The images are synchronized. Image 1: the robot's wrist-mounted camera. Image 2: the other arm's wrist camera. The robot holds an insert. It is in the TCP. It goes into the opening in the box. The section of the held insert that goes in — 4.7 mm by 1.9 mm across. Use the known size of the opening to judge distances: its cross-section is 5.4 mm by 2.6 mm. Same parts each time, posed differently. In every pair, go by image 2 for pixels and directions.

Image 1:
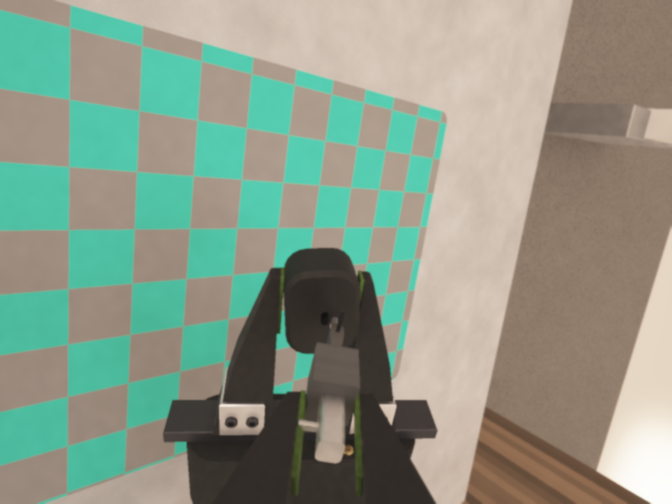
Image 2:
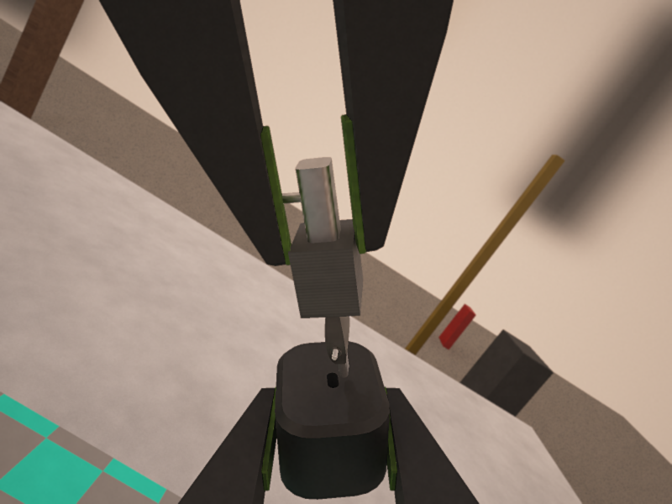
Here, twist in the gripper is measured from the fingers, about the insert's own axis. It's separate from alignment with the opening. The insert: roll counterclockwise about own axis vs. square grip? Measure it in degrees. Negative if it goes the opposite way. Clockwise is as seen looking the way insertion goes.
-11.0

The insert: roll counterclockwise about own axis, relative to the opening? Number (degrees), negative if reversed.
-11.2

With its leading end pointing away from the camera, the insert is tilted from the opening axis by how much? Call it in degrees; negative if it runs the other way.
+3.5

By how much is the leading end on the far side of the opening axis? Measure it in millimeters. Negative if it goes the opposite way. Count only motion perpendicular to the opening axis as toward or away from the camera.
+0.3

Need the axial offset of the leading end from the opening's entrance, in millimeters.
2.4

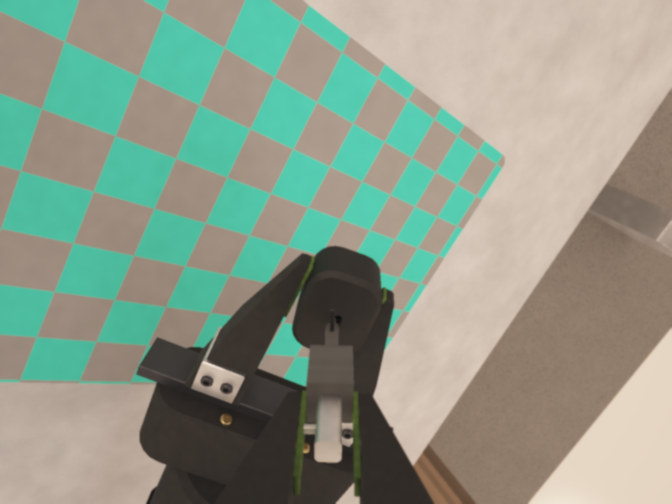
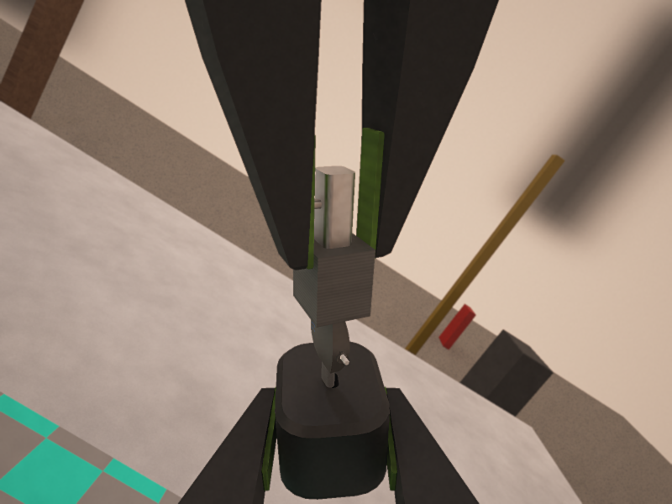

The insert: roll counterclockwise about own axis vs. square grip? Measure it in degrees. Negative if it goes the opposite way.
0.0

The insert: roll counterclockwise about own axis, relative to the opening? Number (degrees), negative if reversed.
+18.8

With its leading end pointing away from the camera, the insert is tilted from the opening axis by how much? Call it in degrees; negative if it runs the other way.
-0.3

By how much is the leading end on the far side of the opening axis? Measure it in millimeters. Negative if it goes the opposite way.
-0.7

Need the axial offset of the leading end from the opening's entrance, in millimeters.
0.2

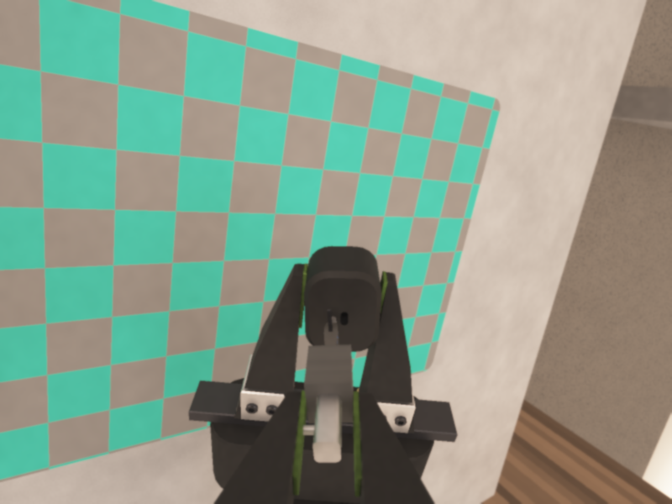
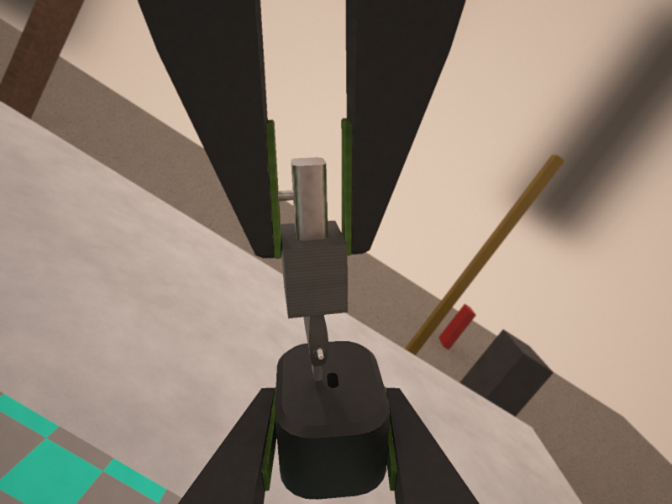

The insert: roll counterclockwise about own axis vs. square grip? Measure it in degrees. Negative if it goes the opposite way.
+4.2

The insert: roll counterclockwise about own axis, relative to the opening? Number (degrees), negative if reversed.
+4.2

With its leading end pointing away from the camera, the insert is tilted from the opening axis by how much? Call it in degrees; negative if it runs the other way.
+0.4

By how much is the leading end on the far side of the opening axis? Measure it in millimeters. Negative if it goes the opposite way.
-0.2

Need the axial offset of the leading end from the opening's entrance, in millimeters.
1.9
